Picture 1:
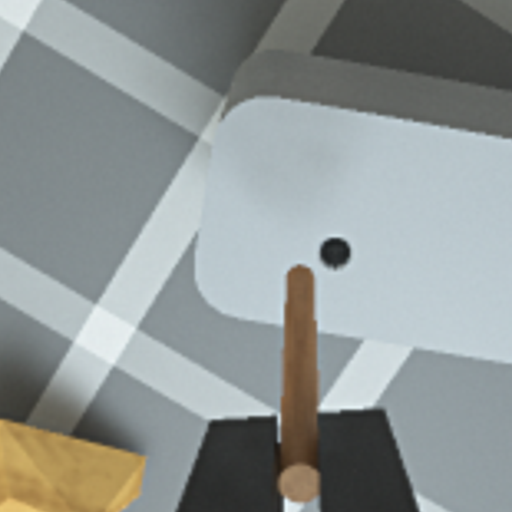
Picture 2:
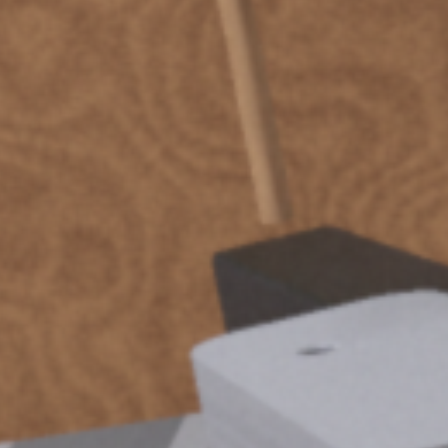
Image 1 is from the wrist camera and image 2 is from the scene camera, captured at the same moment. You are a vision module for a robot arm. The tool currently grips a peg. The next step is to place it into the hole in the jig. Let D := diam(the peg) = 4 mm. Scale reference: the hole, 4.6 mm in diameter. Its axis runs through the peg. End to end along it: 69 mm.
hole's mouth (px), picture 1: [335, 252]
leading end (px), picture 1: [300, 278]
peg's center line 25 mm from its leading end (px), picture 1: [300, 336]
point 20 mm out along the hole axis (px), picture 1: [338, 291]
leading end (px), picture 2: [278, 219]
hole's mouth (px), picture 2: [318, 349]
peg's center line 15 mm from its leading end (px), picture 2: [254, 100]
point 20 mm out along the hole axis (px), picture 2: [287, 188]
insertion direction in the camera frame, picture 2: [0.20, 0.97, 0.11]
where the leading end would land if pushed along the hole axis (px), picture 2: [302, 343]
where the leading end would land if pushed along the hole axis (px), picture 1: [300, 249]
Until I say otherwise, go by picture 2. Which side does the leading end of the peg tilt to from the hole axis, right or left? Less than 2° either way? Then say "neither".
neither
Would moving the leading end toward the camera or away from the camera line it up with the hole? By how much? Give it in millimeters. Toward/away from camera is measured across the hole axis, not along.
5 mm toward
